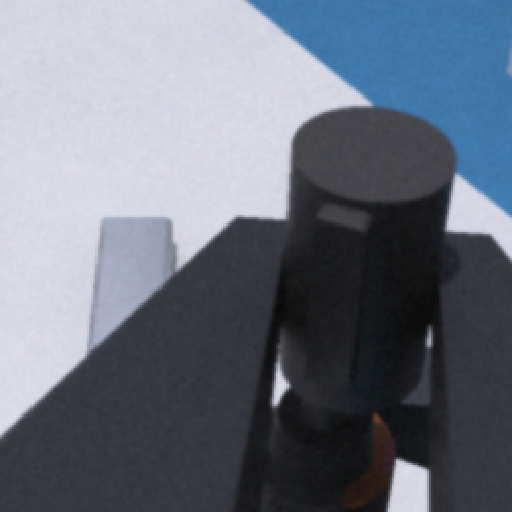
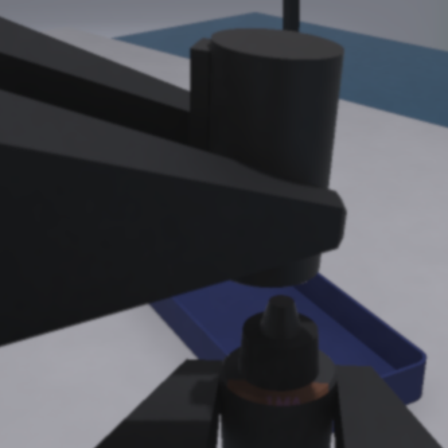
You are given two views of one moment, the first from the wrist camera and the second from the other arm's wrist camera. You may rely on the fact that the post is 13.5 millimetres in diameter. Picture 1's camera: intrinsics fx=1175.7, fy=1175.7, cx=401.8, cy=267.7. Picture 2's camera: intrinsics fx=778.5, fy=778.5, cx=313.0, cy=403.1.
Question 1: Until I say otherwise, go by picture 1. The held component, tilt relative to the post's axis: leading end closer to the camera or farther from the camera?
Closer
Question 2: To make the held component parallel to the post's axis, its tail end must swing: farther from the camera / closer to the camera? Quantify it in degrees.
2° closer
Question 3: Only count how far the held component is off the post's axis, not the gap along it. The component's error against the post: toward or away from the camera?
Toward
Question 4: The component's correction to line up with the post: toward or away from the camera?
Away
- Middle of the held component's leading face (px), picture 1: (351, 362)
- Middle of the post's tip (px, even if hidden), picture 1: (328, 384)
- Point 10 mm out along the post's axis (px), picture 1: (334, 328)
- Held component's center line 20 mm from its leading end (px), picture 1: (365, 229)
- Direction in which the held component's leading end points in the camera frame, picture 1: [-0.10, 0.76, 0.65]
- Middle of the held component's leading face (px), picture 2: (263, 262)
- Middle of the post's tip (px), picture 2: (281, 300)
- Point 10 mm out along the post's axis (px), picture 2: (283, 241)
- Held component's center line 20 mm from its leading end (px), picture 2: (272, 124)
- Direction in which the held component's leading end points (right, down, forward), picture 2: [-0.10, 0.81, 0.58]
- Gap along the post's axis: 7.8 mm
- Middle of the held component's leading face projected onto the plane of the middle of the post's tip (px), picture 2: (262, 308)
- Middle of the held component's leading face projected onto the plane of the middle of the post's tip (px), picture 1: (346, 405)
